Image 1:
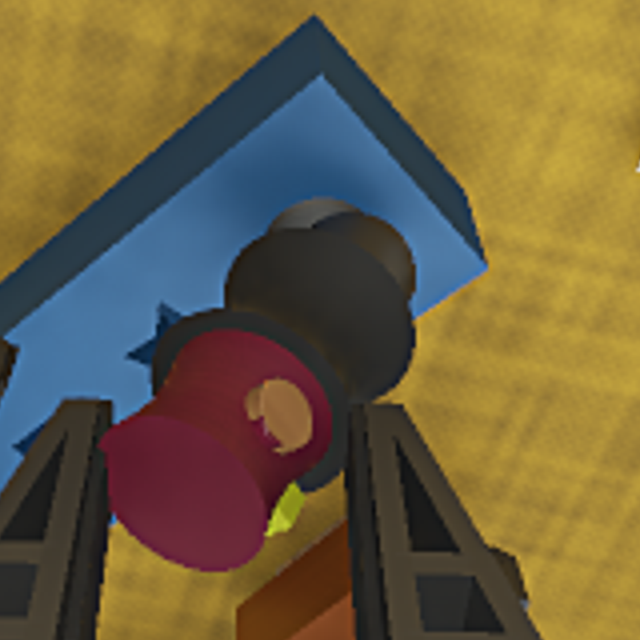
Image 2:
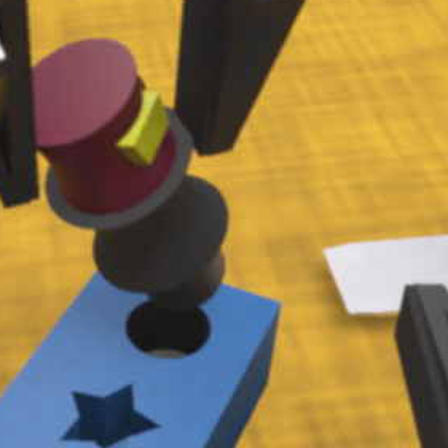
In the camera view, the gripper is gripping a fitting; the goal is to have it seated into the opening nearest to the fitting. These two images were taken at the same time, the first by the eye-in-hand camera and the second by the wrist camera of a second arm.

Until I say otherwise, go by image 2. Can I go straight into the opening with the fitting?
No. Tilt the fitting's back end 20.6 deg right and 13.8 deg away from the camera, pivoting on its tip. Move the fitting 4 mm left and 6 mm toward the camera. Then guide it straight in.
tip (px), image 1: [363, 260]
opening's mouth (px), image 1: [320, 252]
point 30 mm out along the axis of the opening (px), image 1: [327, 354]
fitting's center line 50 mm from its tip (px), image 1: [213, 451]
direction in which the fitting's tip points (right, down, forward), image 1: [0.49, -0.56, 0.66]
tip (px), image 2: [187, 278]
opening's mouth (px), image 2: [168, 327]
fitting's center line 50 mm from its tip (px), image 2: [94, 126]
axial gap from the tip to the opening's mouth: 9 mm
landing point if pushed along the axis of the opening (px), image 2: [185, 309]
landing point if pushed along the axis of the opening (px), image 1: [359, 232]
